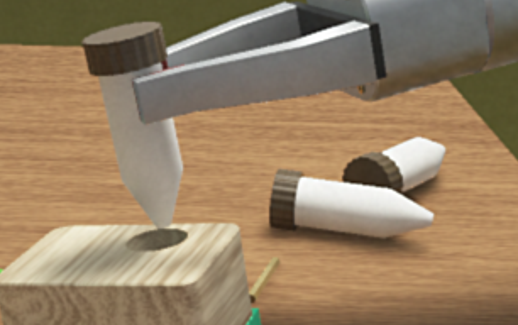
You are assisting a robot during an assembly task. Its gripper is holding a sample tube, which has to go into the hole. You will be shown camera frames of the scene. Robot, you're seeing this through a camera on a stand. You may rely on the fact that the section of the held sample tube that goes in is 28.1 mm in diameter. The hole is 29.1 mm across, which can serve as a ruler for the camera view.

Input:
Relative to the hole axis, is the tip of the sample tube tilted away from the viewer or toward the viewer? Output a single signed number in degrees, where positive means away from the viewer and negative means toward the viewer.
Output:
1
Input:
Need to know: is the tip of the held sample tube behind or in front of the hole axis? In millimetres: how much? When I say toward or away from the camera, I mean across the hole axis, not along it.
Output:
Unclear from this view: somewhere between 10 mm in front and 0 mm. A closer look or another angle would help.
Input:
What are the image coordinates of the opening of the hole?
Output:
x=156, y=239
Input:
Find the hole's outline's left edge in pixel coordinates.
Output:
x=125, y=244
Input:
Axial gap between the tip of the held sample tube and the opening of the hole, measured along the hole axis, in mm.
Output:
7 mm
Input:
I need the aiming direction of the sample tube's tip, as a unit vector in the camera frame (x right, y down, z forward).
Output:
[0.21, 0.93, 0.30]
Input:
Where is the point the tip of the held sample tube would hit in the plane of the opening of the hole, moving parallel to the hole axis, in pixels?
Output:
x=166, y=239
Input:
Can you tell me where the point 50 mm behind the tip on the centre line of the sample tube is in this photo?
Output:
x=140, y=121
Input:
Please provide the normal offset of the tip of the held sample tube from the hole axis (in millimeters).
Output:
5 mm
